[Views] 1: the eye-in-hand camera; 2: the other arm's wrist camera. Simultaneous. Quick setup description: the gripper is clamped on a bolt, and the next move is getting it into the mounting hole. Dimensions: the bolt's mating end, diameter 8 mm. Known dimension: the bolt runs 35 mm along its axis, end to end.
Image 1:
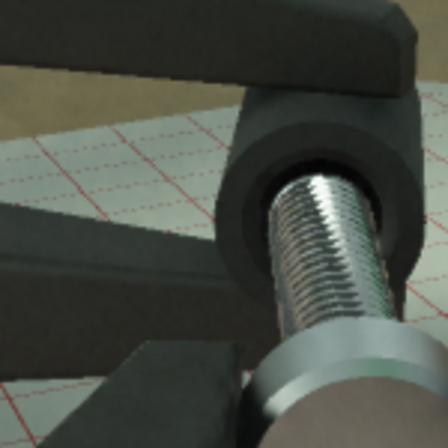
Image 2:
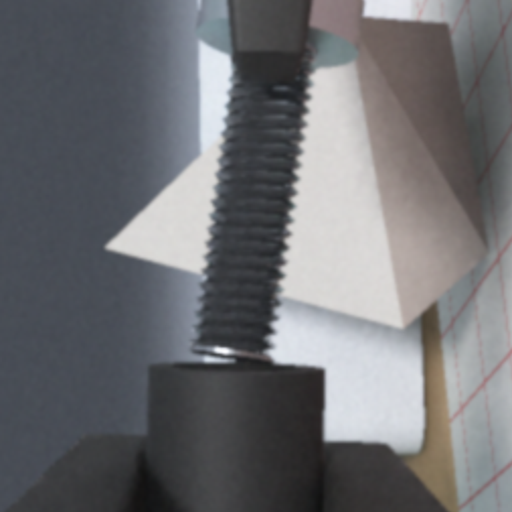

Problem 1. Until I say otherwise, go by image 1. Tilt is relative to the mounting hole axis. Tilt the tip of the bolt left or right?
Right
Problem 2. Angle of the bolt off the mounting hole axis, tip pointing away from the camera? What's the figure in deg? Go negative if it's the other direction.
-7
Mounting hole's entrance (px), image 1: [319, 223]
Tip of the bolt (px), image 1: [319, 219]
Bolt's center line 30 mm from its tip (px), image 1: [358, 432]
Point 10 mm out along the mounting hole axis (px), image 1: [314, 268]
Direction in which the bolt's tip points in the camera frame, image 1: [-0.10, -0.39, 0.91]
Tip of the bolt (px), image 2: [231, 358]
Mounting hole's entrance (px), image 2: [237, 367]
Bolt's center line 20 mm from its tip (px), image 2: [262, 141]
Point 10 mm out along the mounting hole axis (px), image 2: [239, 255]
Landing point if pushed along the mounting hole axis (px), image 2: [231, 366]
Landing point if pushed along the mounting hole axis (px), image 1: [320, 216]
